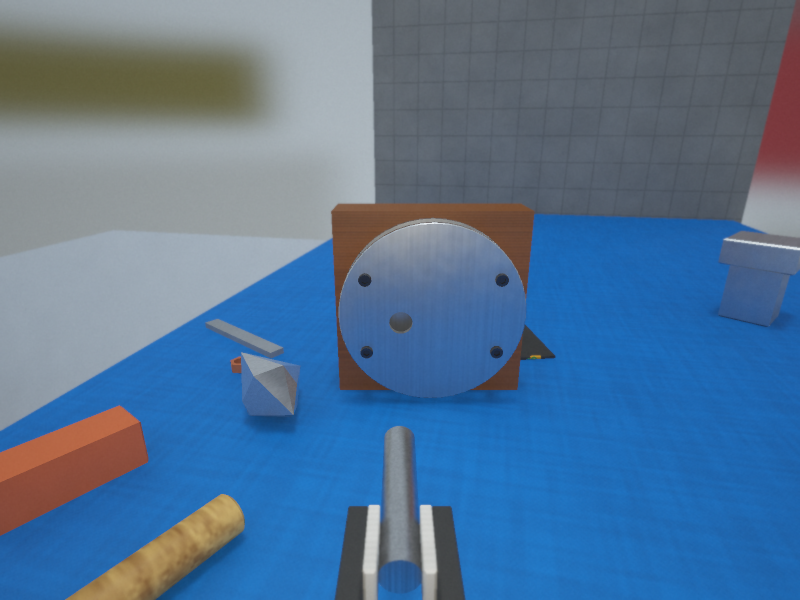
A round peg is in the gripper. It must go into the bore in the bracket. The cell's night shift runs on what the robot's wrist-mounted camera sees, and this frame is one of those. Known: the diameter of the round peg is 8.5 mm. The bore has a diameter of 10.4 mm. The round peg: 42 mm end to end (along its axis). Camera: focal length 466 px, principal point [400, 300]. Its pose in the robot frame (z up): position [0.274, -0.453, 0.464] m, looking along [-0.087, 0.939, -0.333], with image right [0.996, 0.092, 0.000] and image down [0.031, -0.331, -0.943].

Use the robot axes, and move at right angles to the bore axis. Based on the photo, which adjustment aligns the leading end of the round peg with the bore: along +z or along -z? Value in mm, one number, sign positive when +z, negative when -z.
0
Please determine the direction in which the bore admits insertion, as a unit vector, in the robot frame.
[-0.09, 1.00, 0.00]
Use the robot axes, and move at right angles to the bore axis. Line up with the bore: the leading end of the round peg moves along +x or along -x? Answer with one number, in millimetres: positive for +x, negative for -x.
1
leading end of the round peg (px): [399, 439]
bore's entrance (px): [400, 322]
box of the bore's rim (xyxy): [389, 312, 412, 333]
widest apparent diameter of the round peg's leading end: 31 px
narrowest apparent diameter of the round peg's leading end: 26 px
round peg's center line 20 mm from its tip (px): [399, 491]
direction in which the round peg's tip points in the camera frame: [0.00, -0.33, 0.94]
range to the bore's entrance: 20.7 cm
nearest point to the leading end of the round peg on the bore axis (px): [401, 438]
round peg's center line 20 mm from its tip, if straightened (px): [399, 491]
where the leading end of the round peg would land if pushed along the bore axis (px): [399, 323]
